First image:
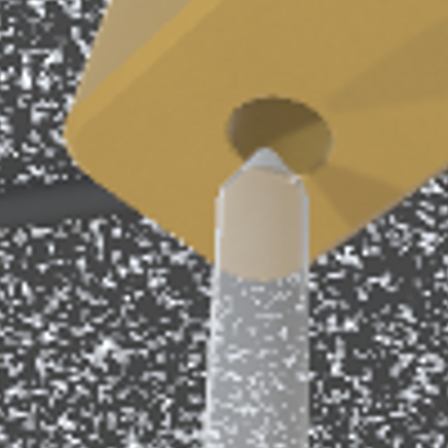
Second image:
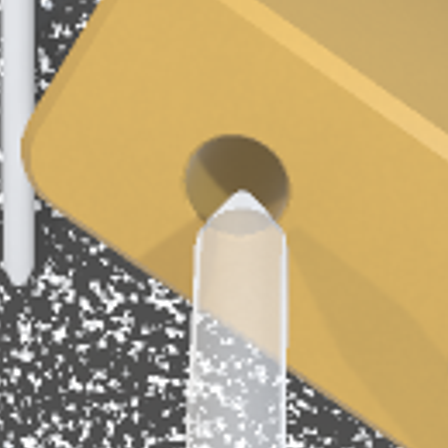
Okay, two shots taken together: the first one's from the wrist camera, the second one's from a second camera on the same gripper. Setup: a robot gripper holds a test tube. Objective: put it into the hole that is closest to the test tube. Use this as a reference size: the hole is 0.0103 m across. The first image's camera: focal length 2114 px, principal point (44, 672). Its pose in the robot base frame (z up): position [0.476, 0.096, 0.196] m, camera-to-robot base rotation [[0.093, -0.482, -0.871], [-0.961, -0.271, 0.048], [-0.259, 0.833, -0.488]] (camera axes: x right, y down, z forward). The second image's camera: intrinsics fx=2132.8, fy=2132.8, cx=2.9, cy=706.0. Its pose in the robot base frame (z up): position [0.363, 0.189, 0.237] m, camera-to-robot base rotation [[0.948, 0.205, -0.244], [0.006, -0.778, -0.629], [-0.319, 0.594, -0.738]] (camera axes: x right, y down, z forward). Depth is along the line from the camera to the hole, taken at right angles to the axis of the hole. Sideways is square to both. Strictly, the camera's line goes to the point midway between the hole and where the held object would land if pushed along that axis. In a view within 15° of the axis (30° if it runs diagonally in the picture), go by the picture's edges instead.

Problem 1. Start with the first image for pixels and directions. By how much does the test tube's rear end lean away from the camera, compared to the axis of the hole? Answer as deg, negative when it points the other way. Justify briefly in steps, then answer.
If it were straight, the test tube would be seen about 46° from end-on
It's seen about 33° from end-on
Its rear end leans 46 - 33 = 13° closer to the camera, so its leading end points farther from the camera
=> -13
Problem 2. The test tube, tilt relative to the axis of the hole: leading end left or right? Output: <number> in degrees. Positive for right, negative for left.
-8
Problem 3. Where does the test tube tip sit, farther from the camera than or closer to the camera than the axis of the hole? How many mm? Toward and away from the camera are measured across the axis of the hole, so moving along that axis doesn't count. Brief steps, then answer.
The first image: leading end at (264, 158), hole at (280, 139)
The second image: leading end at (242, 200), hole at (235, 187)
Let g be the gap along the axis, d the offset away from the first image's camera, and s the offset to the right in the first image
s ≈ -0.9 mm
In the first image it looks 2.0 mm out along the axis: 0.71 g + 0.7 d = 2.0
In the second image it looks 1.2 mm across the axis (right is positive): -0.92 d + 0.38 s = 1.2
Solving: g = 4.5 mm, d = -1.7 mm
=> closer, 1.7 mm
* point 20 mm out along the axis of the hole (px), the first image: (236, 292)
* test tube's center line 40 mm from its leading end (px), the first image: (255, 431)
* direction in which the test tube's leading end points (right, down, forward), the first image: [0.09, -0.73, 0.68]
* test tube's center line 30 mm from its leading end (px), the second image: (237, 400)
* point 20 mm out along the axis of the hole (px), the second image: (182, 279)
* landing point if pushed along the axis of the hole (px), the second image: (253, 181)
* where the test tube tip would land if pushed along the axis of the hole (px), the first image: (274, 125)
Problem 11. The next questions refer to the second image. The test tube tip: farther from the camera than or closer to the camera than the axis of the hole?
closer
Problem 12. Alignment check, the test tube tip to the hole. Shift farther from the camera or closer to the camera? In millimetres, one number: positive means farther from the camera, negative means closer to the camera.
+1.5
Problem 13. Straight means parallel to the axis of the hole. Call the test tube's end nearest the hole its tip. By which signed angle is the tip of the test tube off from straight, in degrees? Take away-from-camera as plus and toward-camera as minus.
-2°
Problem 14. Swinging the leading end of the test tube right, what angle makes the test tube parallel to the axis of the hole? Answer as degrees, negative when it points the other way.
+15
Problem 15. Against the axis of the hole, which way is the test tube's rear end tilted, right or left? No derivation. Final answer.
right
